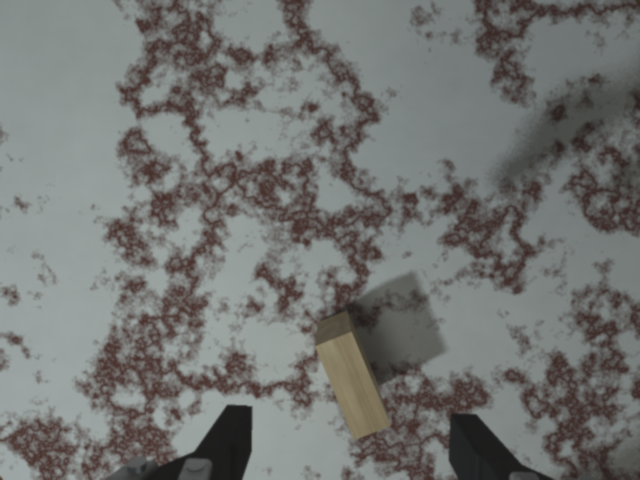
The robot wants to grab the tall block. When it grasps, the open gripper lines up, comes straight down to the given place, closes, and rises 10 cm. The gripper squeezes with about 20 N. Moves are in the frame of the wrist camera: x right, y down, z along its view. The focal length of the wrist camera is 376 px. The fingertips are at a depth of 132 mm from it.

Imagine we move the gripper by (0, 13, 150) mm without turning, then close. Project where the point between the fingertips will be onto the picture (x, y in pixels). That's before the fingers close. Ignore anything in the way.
(334, 347)

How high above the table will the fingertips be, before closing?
27 mm

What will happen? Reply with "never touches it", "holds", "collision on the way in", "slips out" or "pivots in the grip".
holds

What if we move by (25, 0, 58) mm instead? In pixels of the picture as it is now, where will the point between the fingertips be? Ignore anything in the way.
(391, 373)

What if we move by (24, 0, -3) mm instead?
(421, 436)

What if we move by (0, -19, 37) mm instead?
(343, 348)

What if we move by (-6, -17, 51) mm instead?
(329, 343)

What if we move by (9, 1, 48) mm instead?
(360, 383)

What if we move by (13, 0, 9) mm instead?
(381, 419)

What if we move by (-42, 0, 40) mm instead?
(252, 387)
